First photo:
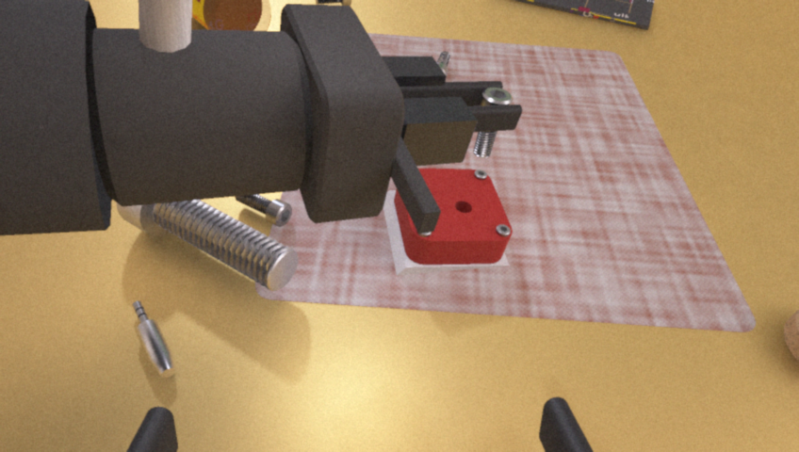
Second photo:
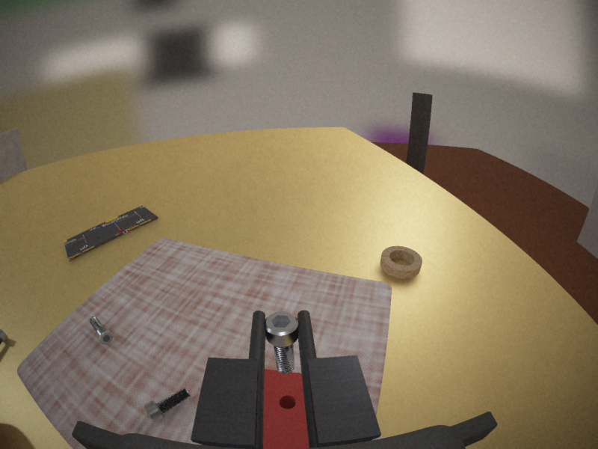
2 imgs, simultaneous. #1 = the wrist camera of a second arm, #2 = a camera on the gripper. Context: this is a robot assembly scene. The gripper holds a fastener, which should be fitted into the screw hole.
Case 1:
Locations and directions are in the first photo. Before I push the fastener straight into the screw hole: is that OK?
No. Tilt the fastener's rear end 2 degrees right, pivoting on its tip. Then push it straight in.
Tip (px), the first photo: (481,153)
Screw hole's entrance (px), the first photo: (463,206)
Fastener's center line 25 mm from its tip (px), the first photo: (495,103)
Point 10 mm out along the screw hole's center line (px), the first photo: (468,191)
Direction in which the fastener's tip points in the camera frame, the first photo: [-0.13, 0.72, 0.68]
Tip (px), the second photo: (285,367)
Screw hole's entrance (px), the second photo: (287,402)
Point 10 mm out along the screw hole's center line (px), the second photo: (287,392)
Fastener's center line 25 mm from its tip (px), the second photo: (281,328)
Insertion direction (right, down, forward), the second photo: [0.00, 0.92, 0.39]
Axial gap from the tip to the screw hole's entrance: 32 mm
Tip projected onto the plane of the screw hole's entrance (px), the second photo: (287,402)
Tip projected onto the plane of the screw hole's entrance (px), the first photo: (463,207)
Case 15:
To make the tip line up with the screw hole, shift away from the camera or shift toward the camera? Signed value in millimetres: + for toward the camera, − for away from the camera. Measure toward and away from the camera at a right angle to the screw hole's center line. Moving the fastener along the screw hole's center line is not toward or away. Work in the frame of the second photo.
0
